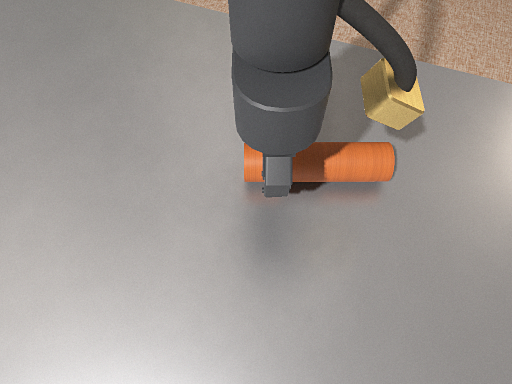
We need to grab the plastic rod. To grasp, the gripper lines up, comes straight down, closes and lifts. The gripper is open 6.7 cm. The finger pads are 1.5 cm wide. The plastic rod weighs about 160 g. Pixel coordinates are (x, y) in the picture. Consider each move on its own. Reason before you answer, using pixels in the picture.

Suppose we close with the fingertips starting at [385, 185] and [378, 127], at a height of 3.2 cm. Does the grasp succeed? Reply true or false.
Way in: clear.
The fingers overlap it by 0.8 cm from their tips.
They meet a corner or a slope.
That's too steep for friction to hold.
Answer: false

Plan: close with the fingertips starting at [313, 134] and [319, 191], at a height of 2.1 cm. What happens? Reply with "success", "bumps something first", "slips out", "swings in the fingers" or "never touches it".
Way in: clear.
The fingers overlap it by 1.9 cm from their tips.
Width at the pads: 3.8 cm
Once gripped, the pads press on it about 5° from head-on.
Weight: about 160 g
Center of mass: [315, 162], 0.1 cm horizontally from the middle of where it's gripped
The pads can hold that.
Answer: success

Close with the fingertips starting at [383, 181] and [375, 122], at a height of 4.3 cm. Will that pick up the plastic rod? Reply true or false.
Way in: clear.
Between the pads: nothing. They close 0.3 cm short of it.
Answer: false

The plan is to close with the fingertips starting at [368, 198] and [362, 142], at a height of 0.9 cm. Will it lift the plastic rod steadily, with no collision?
Way in: clear.
The fingers overlap it by 3.0 cm from their tips.
Width at the pads: 3.9 cm
Once gripped, the pads press on it head-on.
Weight: about 160 g
Center of mass: [315, 162], 5.2 cm horizontally from the middle of where it's gripped
The pads can hold that.
Answer: Yes.

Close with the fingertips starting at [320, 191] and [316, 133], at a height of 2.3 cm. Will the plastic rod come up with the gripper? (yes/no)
Way in: clear.
The fingers overlap it by 1.7 cm from their tips.
Width at the pads: 3.8 cm
Once gripped, the pads press on it about 5° from head-on.
Weight: about 160 g
Center of mass: [315, 162], 0.3 cm horizontally from the middle of where it's gripped
The pads can hold that.
Answer: yes

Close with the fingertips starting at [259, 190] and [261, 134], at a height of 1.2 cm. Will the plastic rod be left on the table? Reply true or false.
Way in: clear.
The fingers overlap it by 2.7 cm from their tips.
Width at the pads: 3.9 cm
Once gripped, the pads press on it head-on.
Weight: about 160 g
Center of mass: [315, 162], 5.5 cm horizontally from the middle of where it's gripped
The pads can hold that.
Answer: false

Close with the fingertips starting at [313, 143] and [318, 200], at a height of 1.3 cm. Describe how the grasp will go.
Way in: clear.
The fingers overlap it by 2.7 cm from their tips.
Width at the pads: 3.9 cm
Once gripped, the pads press on it head-on.
Weight: about 160 g
Center of mass: [315, 162], 0.1 cm horizontally from the middle of where it's gripped
The pads can hold that.
Answer: It's held firmly, and lifts cleanly.

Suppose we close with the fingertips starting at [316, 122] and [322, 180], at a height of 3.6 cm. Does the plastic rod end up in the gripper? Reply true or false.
Way in: clear.
The fingers overlap it by 0.4 cm from their tips.
They meet a corner or a slope.
That's too steep for friction to hold.
Answer: false
